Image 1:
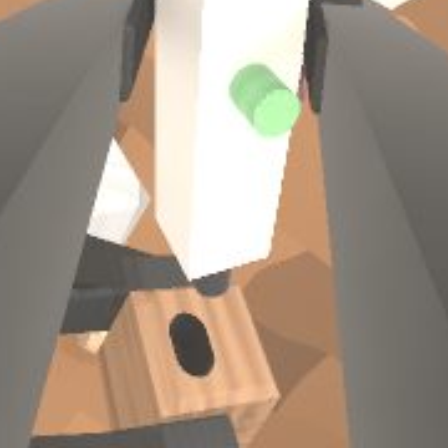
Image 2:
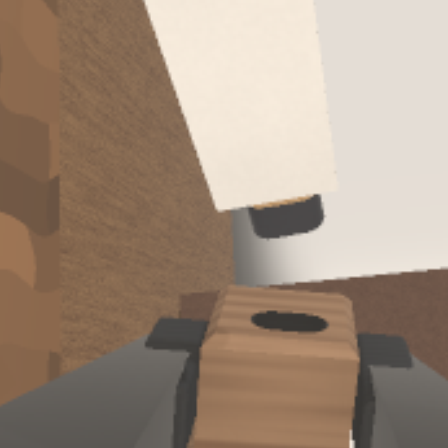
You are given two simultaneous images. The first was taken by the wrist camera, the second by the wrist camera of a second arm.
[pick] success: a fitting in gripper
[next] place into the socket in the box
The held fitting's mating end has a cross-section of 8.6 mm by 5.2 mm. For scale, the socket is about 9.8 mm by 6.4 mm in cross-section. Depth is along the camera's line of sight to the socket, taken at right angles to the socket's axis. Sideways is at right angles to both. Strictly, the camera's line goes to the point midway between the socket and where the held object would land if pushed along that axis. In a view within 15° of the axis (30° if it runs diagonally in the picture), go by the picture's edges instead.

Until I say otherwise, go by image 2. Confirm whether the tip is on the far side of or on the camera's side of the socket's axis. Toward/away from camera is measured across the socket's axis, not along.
Camera's side
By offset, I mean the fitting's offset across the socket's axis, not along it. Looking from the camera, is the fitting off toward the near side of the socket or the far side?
Near side
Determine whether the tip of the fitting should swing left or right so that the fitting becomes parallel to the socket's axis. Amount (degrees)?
Left, 16°
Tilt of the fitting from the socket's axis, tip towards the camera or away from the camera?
Away
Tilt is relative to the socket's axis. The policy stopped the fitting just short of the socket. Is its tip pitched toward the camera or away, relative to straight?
Its tip is pitched away from the camera.
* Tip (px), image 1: (207, 276)
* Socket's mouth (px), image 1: (191, 343)
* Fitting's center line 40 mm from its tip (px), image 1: (228, 14)
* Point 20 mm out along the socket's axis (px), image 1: (248, 249)
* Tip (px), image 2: (289, 225)
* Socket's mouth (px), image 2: (289, 321)
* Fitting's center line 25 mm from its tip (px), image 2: (242, 18)
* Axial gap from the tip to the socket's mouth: 13.3 mm
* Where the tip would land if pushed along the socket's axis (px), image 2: (279, 330)
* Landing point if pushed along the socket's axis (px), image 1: (170, 338)
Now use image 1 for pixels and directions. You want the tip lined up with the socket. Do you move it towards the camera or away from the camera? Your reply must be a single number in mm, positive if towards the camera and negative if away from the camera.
-1.5
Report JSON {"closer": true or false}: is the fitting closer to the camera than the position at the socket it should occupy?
{"closer": true}
